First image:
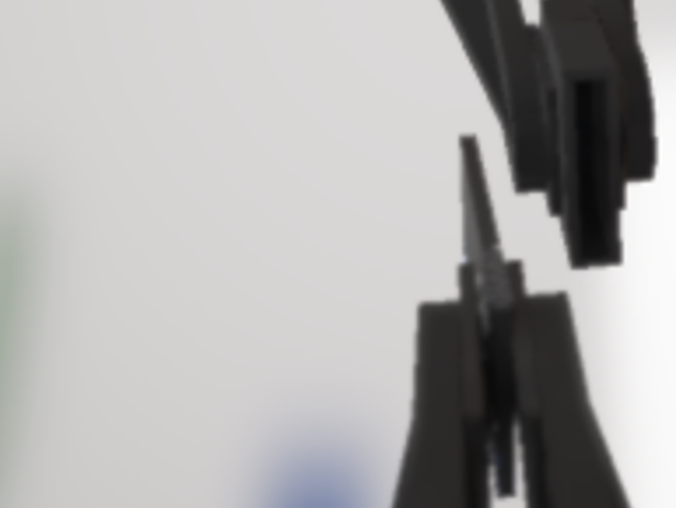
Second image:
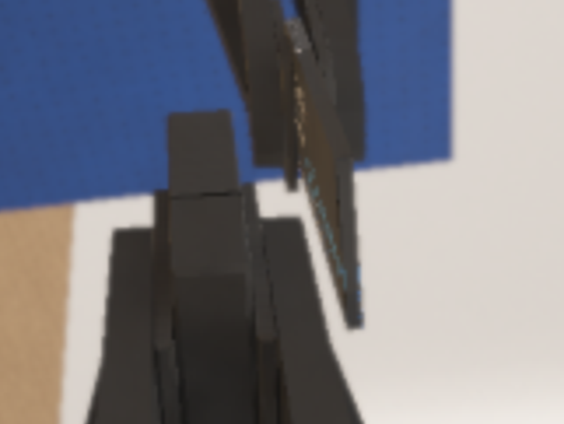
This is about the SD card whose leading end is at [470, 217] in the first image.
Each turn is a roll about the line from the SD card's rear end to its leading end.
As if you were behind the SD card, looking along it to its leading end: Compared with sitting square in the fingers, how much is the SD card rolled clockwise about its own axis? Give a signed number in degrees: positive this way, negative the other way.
3

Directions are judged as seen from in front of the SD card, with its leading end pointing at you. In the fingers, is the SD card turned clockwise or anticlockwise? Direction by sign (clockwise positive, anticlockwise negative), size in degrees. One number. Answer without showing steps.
-3

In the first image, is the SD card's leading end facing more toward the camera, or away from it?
away
